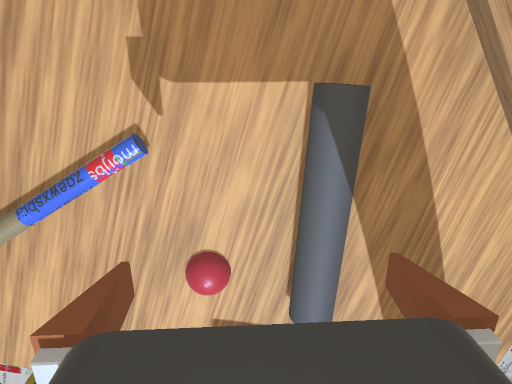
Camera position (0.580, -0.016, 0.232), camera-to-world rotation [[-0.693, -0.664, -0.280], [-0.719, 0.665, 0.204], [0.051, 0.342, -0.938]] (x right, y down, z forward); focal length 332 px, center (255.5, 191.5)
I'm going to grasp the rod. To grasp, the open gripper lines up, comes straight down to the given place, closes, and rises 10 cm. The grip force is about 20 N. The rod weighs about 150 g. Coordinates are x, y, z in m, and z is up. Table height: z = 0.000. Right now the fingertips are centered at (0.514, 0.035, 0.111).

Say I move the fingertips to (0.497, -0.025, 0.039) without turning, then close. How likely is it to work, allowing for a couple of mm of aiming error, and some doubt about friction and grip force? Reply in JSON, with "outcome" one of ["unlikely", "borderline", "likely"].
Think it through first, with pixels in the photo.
Open fingertips: (254, 165) and (432, 162)
Their height above the table: 0.039 m
Way in: clear.
Between the pads: nothing. They close 0.004 m short of it.
Answer: {"outcome": "unlikely"}

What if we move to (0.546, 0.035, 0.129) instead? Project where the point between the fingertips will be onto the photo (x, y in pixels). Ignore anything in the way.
(204, 250)

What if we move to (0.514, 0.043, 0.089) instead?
(246, 258)
